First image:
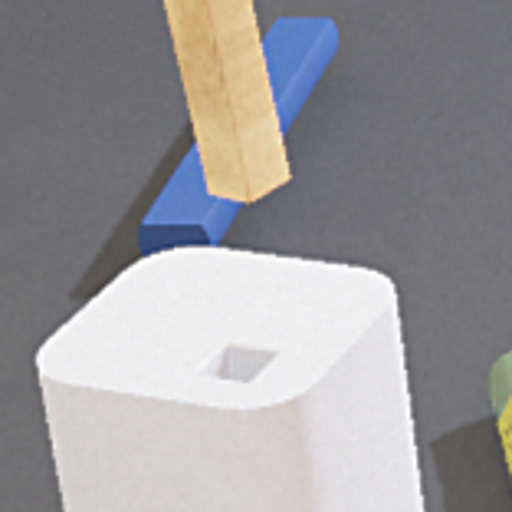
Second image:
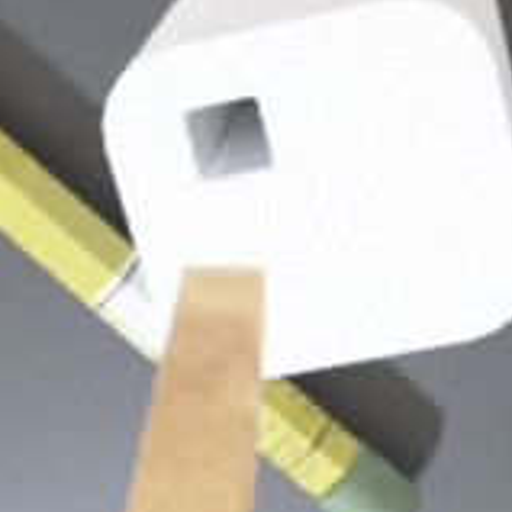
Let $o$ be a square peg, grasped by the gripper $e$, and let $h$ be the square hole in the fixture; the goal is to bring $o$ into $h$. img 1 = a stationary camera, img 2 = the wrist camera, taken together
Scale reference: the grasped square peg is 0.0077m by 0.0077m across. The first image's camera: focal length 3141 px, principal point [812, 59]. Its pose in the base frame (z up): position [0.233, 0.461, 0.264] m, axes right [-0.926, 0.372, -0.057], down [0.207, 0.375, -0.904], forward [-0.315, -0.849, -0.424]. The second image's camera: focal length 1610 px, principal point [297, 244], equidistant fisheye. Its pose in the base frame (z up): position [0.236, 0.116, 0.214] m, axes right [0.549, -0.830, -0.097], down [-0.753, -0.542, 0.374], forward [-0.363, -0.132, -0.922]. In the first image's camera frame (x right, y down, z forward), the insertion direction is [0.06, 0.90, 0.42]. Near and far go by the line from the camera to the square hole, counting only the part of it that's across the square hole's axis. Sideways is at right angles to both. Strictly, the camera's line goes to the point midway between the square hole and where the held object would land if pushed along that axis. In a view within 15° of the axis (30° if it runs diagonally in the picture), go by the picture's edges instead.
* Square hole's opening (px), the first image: [237, 362]
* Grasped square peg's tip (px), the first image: [249, 185]
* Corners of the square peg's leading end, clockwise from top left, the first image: [207, 193], [249, 168], [291, 177], [249, 203]
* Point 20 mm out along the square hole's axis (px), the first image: [216, 223]
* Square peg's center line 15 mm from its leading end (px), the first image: [225, 78]
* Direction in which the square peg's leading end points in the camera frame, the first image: [0.13, 0.91, 0.39]
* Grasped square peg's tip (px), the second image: [223, 304]
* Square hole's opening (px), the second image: [228, 139]
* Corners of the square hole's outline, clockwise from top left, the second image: [180, 111], [256, 94], [277, 168], [201, 184]
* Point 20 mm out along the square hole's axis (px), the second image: [197, 210]
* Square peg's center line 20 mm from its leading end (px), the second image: [208, 404]
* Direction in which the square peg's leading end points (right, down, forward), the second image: [0.02, -0.36, 0.93]
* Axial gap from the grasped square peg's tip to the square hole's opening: 20.9 mm
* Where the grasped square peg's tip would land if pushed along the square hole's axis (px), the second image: [252, 220]
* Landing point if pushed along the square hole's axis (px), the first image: [270, 328]

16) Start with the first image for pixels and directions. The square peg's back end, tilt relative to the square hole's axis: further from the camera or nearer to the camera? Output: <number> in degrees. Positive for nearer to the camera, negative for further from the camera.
-3

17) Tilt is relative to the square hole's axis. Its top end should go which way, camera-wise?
Toward the camera.

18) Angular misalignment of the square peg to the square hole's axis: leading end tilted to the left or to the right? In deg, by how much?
Right, 4°

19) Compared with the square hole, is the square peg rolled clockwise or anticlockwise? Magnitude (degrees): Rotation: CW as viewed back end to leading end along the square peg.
Clockwise, 15°

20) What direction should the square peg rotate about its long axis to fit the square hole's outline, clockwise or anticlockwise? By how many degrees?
Anticlockwise, 15°

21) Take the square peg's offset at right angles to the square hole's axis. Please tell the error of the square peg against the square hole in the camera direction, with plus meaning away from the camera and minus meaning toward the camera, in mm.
+7.4 mm

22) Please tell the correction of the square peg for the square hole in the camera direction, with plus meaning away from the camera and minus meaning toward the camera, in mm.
-7.4 mm

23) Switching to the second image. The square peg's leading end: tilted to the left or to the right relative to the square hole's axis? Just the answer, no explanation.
Left

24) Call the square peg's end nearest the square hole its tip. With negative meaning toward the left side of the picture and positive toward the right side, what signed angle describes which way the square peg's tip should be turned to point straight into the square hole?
+4°
